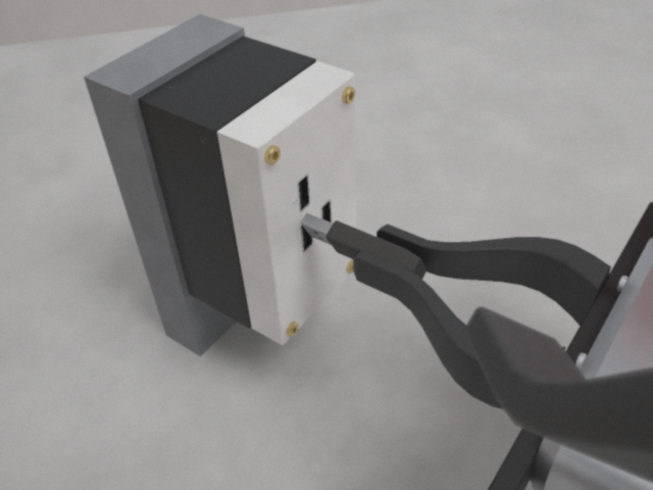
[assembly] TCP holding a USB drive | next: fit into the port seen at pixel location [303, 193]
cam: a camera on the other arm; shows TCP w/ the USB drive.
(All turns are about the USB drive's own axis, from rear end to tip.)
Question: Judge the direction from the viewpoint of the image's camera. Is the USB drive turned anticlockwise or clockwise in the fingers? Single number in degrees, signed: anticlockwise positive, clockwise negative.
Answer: 26
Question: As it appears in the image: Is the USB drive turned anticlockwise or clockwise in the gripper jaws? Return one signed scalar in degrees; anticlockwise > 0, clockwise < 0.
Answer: 26
